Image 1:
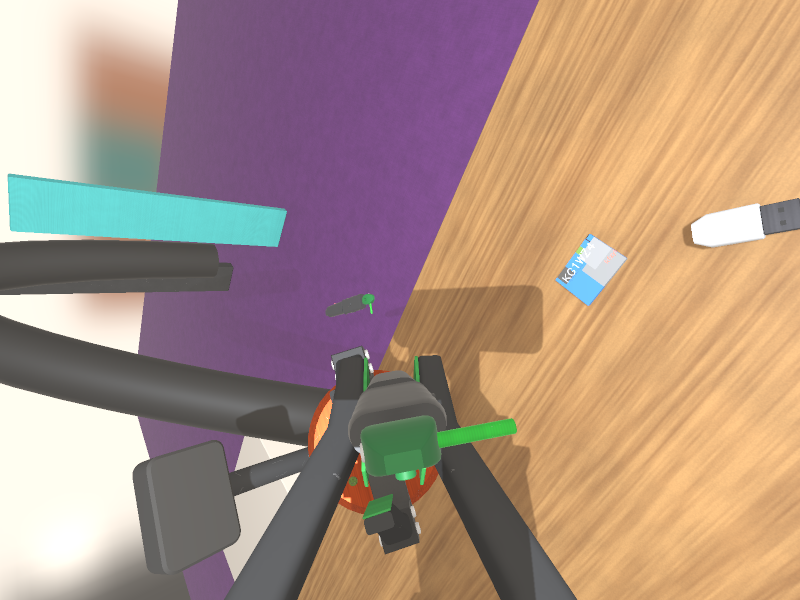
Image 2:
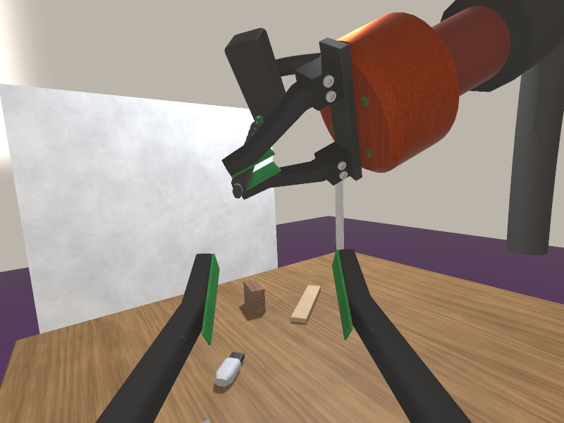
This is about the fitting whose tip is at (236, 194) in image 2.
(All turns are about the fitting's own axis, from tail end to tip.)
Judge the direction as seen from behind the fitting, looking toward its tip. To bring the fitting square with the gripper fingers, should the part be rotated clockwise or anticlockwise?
Clockwise
